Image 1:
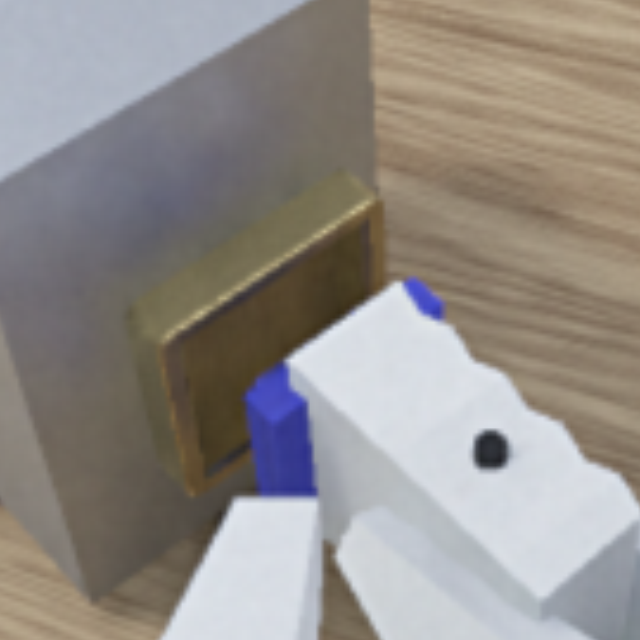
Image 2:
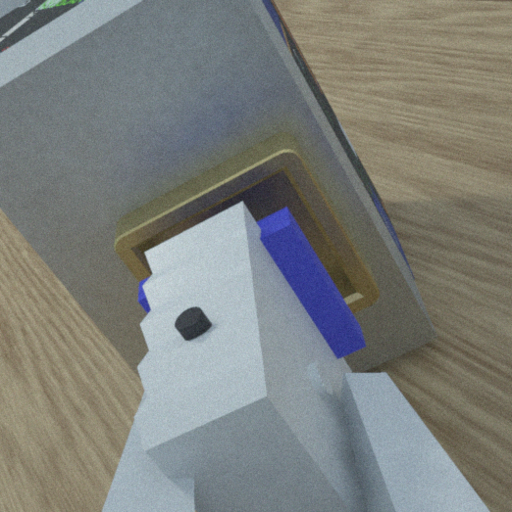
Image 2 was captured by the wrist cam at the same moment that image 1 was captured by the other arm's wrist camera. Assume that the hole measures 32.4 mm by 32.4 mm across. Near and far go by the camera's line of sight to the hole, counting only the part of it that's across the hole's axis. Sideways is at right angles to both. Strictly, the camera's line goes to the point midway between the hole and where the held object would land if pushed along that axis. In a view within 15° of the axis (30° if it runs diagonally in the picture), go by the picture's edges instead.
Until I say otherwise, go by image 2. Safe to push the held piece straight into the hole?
Yes. It's lined up and straight, so slide it straight in.
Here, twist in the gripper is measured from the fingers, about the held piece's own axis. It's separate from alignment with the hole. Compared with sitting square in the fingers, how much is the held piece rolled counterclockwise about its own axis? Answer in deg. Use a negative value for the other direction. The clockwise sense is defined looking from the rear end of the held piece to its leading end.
31
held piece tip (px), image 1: (316, 379)
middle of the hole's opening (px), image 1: (285, 352)
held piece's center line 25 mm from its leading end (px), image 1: (429, 486)
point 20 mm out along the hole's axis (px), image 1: (373, 435)
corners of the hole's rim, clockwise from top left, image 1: (185, 345), (364, 225), (371, 358), (210, 474)
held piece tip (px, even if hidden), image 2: (250, 290)
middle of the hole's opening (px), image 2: (249, 272)
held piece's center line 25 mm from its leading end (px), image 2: (260, 374)
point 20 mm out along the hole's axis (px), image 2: (257, 332)
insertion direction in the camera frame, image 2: [-0.02, -0.54, 0.84]
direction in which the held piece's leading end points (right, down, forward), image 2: [-0.02, -0.54, 0.84]
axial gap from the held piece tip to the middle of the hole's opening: 7.2 mm
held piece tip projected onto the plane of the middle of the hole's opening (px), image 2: (247, 270)
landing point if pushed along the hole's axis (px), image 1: (285, 349)
